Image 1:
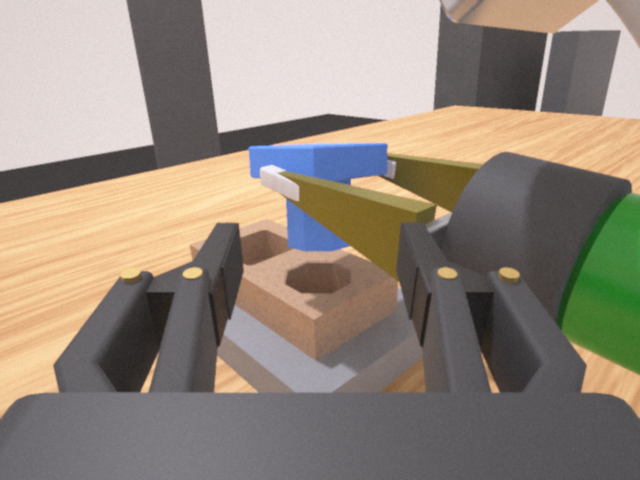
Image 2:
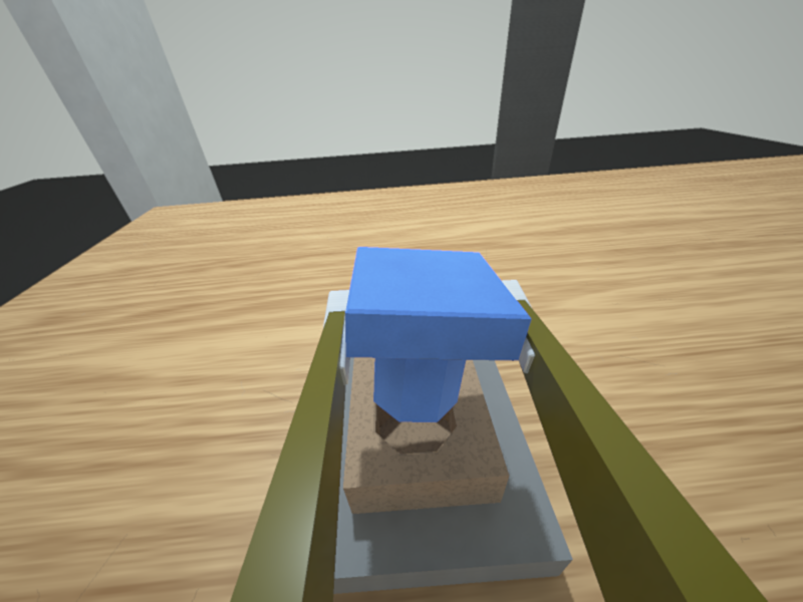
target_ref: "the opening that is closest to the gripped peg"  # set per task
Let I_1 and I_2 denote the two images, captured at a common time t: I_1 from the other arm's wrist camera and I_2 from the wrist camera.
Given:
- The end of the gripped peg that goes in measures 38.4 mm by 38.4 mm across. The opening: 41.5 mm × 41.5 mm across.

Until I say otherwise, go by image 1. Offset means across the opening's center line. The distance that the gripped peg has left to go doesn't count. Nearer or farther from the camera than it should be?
nearer
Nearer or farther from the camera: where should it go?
farther
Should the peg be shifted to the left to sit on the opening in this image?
Yes
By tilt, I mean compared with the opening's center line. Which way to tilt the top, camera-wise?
Toward the camera.
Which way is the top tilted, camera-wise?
Away from the camera.
